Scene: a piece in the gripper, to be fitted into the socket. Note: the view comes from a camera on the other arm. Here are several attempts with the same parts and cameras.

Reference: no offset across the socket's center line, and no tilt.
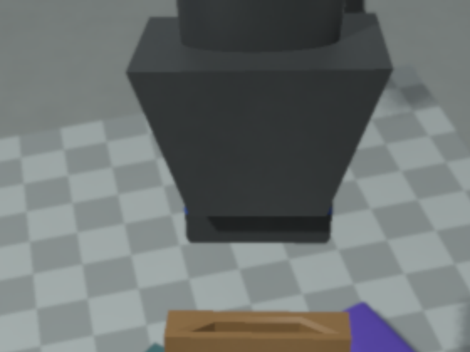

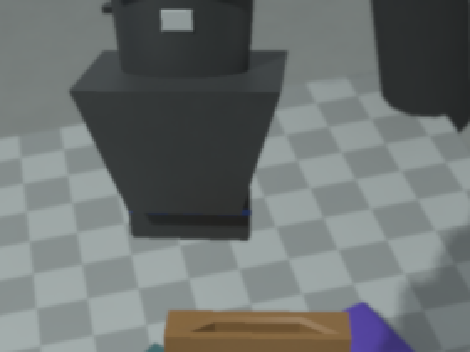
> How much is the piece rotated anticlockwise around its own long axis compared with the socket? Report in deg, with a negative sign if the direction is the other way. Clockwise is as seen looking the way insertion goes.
-3
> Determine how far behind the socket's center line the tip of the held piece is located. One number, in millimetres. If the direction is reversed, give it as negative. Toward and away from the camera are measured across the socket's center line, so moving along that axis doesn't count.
27.8

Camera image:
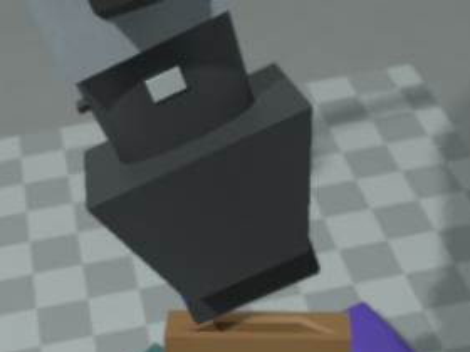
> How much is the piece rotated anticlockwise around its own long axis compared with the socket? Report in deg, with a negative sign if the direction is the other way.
13
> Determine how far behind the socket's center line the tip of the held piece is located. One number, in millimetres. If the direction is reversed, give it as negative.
0.0
